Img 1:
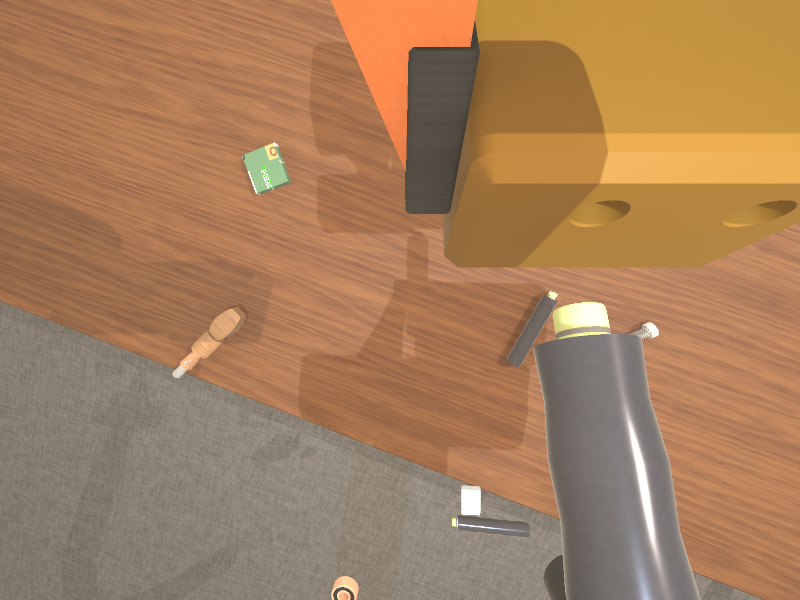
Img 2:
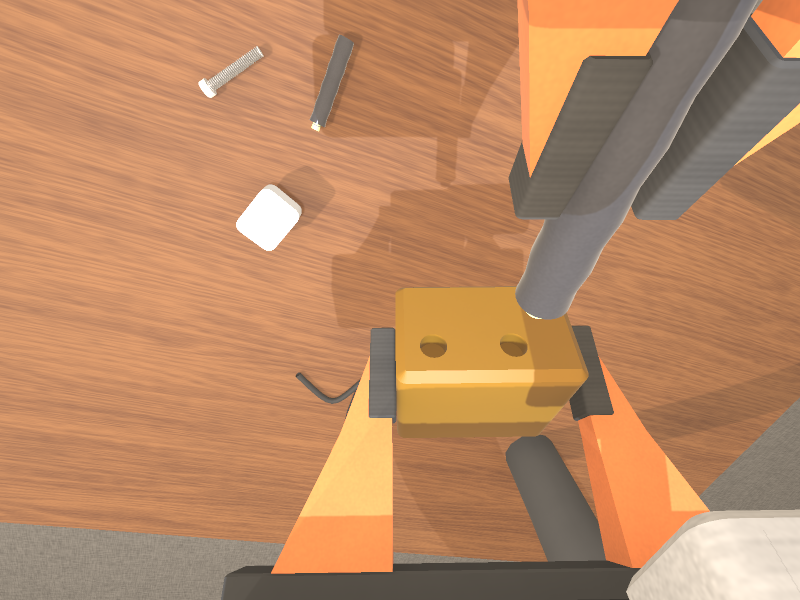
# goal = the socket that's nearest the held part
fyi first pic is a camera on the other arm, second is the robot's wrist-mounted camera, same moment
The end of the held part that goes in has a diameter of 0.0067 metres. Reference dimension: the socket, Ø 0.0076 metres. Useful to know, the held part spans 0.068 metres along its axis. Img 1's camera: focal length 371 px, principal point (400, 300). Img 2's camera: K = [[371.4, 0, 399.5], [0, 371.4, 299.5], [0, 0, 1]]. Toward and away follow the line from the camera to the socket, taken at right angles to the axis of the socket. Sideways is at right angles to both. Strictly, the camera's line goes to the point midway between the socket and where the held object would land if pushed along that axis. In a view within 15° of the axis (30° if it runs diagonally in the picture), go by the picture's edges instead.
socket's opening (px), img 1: (599, 214)
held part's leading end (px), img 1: (578, 309)
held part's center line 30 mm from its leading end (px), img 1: (623, 566)
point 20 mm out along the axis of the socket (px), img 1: (622, 358)
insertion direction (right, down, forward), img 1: [0.00, -0.96, 0.27]
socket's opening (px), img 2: (513, 344)
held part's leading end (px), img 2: (536, 308)
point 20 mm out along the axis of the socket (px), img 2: (533, 299)
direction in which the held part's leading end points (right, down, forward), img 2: [0.02, 0.58, 0.81]
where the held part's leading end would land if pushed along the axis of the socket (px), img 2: (523, 336)
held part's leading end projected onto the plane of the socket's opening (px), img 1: (566, 223)
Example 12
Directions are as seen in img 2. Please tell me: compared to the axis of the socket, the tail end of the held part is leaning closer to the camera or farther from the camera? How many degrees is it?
closer, 3 deg
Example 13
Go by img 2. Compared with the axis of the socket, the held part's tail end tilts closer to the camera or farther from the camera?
closer
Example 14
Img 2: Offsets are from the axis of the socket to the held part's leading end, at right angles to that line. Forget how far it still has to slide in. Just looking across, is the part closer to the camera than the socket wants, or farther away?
farther away
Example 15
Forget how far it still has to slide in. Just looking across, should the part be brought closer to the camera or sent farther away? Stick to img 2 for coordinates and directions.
closer
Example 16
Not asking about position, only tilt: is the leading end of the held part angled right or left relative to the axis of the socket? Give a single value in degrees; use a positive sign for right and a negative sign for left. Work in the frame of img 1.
-2
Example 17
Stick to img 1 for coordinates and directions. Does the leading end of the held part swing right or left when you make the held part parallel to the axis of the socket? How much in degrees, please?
right, 2 deg
